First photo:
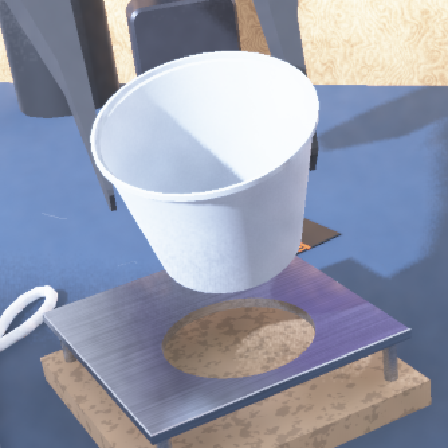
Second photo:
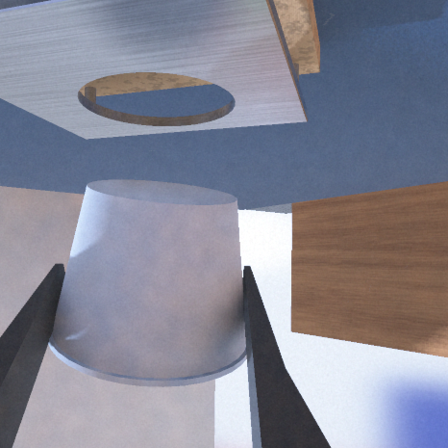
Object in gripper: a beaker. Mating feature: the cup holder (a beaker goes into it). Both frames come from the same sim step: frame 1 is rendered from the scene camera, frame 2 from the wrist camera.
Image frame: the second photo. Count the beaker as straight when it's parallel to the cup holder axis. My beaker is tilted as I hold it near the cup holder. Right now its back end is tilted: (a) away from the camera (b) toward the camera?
a
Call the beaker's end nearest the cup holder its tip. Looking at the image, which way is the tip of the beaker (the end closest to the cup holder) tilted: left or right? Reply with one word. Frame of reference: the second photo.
right
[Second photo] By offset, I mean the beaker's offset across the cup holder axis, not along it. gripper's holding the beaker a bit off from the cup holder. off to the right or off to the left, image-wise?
to the right
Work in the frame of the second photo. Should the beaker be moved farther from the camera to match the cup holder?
Yes
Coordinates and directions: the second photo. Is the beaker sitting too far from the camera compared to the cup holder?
No
